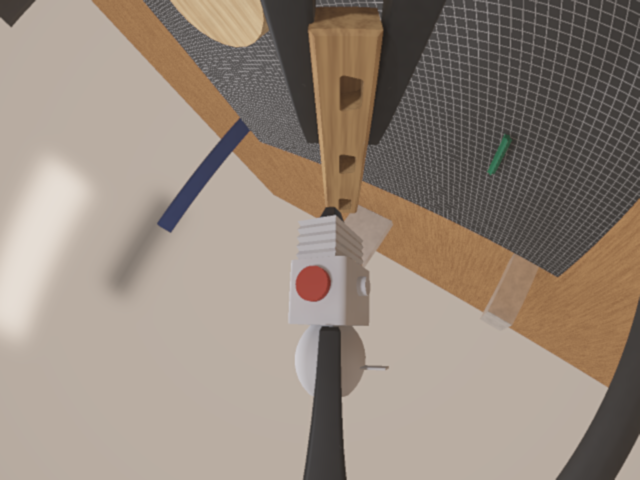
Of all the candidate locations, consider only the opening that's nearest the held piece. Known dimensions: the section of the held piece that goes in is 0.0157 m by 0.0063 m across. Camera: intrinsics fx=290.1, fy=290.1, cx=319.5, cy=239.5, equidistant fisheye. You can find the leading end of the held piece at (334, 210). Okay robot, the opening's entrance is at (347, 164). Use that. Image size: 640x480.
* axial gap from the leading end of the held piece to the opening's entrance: 22.2 mm
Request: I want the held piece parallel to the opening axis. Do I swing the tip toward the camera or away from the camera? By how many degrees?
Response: 0°
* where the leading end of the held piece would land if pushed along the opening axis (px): (334, 166)
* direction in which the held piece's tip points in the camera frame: [0.03, -0.95, 0.30]
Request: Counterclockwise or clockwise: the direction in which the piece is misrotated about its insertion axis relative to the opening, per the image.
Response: counterclockwise
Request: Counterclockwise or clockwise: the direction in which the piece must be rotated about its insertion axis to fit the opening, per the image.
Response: clockwise
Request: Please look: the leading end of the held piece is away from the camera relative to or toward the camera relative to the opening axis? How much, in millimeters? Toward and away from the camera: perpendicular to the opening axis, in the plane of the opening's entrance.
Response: away, 1.8 mm
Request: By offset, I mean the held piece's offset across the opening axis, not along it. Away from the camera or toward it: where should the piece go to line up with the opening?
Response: Toward it
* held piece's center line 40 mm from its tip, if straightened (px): (332, 304)
